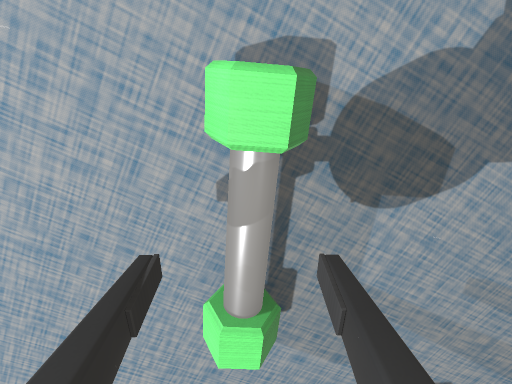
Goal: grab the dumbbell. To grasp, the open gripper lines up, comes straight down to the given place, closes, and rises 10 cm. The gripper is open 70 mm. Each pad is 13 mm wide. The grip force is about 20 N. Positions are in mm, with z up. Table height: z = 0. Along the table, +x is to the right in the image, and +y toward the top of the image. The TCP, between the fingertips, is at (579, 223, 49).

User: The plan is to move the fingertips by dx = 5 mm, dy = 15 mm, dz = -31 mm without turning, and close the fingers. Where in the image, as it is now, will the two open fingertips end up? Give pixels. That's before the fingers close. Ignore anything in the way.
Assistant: (184, 203) and (316, 203)

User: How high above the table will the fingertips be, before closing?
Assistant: 18 mm

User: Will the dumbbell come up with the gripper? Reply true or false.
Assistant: true

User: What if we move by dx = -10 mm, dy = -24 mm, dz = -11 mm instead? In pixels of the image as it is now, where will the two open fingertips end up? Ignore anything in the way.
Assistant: (155, 290) and (290, 289)

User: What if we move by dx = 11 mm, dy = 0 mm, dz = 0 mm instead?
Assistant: (185, 264) and (341, 264)
